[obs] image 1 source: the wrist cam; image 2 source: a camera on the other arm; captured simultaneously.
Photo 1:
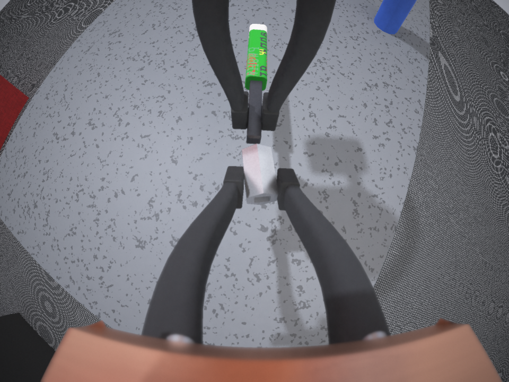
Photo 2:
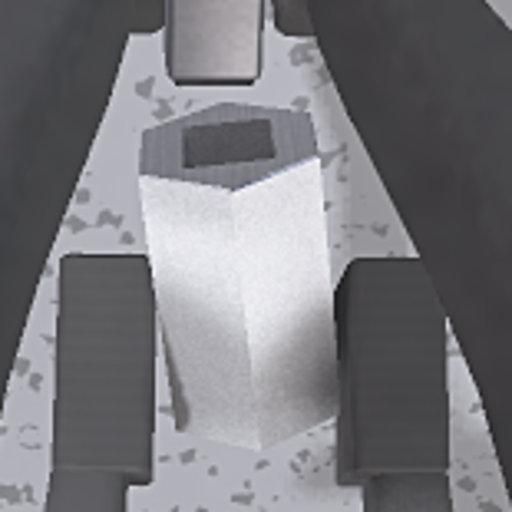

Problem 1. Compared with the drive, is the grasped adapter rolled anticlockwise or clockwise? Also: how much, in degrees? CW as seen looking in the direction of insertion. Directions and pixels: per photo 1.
3 degrees anticlockwise
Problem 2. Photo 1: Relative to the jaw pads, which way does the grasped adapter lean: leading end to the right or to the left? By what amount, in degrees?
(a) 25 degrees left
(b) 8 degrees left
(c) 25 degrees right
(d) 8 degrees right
b
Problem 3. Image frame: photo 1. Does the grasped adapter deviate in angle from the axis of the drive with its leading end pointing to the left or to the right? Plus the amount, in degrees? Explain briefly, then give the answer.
Leading end at (256, 152)
30 mm back along its center line: (261, 195)
If it were straight, that would be at (254, 195)
The difference has a component of 7.0 px to the right
At about 1.67 px/mm, that's 7.0 / 1.67 = 4.2 mm
Its rear end leans asin(4.2 / 30) = 8° that way, so its leading end points to the left
So: 8 degrees left
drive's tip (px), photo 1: (253, 141)
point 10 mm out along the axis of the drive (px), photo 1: (253, 154)
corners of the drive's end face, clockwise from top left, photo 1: (248, 137), (260, 138), (258, 144), (247, 143)
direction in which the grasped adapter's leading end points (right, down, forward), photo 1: [-0.11, -0.93, 0.35]
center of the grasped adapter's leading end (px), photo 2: (226, 142)
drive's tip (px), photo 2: (211, 72)
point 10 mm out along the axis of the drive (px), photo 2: (208, 159)
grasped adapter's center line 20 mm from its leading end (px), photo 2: (246, 302)
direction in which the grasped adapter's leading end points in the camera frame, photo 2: [-0.13, -0.95, -0.29]
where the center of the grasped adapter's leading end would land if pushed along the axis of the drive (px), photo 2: (229, 71)
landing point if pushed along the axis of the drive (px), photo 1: (256, 141)
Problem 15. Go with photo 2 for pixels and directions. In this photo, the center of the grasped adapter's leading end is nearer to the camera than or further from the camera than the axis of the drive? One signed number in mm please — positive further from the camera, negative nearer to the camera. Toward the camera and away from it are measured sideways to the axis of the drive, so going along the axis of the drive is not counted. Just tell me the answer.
0.4
